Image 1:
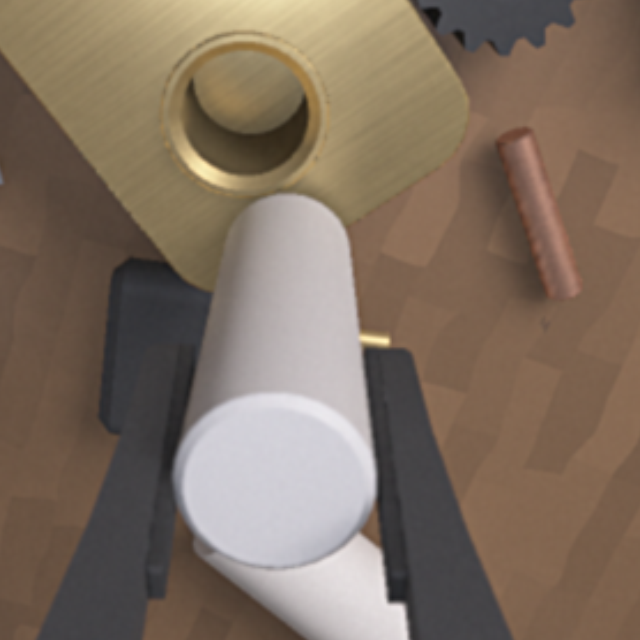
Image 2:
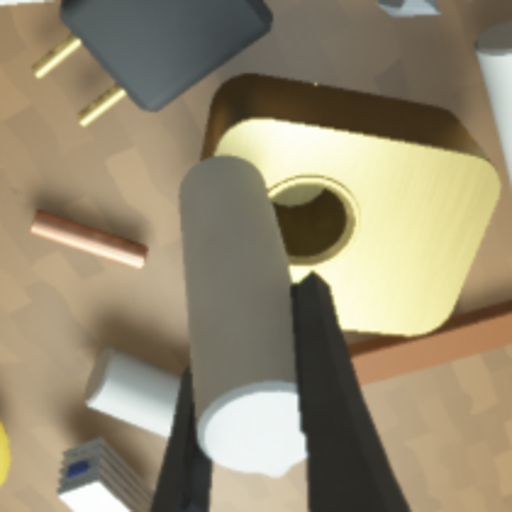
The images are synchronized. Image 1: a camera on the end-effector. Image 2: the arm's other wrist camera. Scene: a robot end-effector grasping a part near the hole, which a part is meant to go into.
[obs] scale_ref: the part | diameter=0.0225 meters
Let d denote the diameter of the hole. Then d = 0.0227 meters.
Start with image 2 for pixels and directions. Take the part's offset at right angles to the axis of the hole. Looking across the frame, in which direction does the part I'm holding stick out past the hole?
To the left.
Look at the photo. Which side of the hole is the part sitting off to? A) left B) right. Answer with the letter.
A
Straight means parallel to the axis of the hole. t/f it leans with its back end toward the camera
false
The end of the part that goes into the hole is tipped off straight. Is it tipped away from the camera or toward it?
toward
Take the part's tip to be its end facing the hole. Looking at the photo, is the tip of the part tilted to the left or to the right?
To the left.
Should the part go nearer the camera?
No
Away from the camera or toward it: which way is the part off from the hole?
toward
